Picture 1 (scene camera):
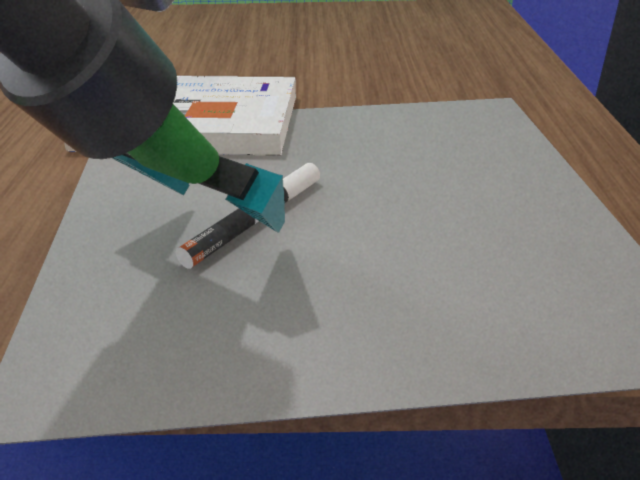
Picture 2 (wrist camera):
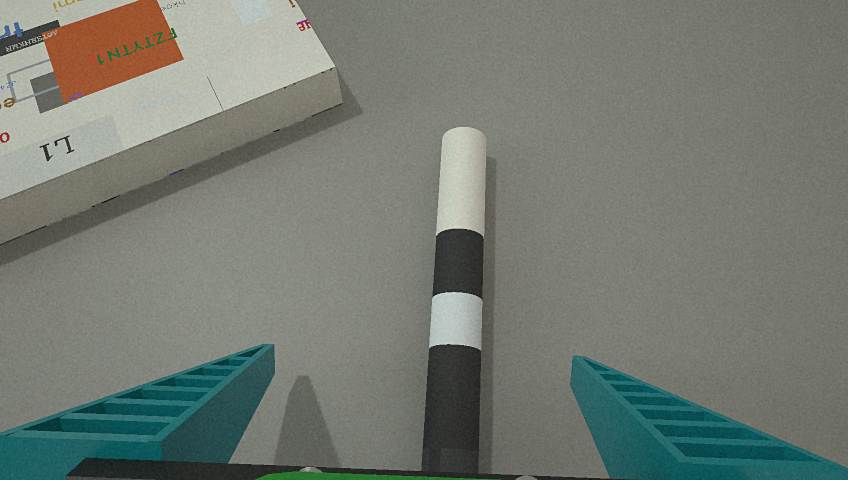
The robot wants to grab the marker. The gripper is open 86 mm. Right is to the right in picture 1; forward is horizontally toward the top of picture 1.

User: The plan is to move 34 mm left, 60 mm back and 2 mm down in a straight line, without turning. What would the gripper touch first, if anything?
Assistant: Nothing
